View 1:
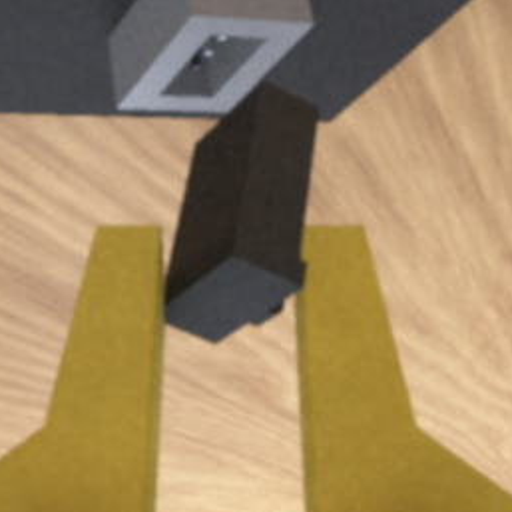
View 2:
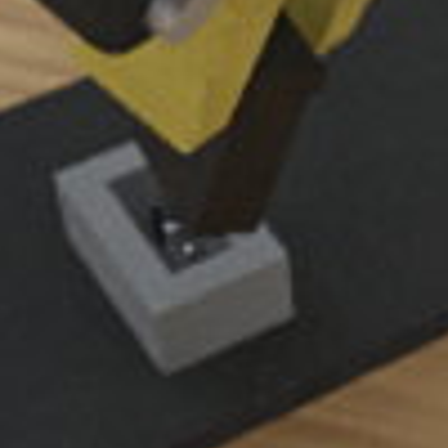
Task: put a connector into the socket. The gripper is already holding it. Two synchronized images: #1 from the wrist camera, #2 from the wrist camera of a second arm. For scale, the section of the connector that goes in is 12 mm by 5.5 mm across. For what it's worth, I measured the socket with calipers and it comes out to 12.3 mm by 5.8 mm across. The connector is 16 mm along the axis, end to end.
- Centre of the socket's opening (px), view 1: (211, 67)
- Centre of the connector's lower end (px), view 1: (255, 123)
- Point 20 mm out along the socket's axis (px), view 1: (249, 285)
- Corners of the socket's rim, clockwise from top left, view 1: (210, 34), (268, 38), (212, 97), (157, 95)
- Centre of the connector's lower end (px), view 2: (192, 187)
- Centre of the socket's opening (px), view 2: (168, 214)
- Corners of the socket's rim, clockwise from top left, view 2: (103, 182), (166, 156), (236, 246), (171, 275)
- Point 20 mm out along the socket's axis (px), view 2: (138, 26)
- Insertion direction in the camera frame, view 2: [-0.02, 0.67, 0.74]
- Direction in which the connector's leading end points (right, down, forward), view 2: [-0.36, 0.74, 0.57]
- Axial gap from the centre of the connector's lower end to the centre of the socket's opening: 8.2 mm
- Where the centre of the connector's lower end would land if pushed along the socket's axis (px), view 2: (202, 259)
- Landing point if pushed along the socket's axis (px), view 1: (239, 37)
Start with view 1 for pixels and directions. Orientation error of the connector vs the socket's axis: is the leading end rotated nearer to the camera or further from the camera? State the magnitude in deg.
Further, 14°
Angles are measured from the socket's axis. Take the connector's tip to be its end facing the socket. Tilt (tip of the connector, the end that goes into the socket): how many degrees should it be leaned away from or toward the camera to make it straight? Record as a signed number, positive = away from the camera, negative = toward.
-14°
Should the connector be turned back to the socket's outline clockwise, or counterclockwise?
counterclockwise
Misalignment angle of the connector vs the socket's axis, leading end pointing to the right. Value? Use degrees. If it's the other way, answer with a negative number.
18
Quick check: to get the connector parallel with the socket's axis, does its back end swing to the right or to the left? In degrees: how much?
Right, 18°
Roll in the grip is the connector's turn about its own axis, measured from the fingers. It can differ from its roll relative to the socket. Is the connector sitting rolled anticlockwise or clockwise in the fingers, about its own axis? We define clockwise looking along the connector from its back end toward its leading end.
Clockwise
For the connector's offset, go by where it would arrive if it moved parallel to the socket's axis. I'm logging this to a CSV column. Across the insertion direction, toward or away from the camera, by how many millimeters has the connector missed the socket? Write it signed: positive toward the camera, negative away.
5.2
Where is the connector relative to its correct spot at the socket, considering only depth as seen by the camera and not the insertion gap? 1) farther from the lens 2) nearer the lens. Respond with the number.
2
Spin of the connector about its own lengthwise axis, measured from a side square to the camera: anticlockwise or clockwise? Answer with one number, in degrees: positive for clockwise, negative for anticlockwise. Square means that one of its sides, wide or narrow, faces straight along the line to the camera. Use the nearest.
24
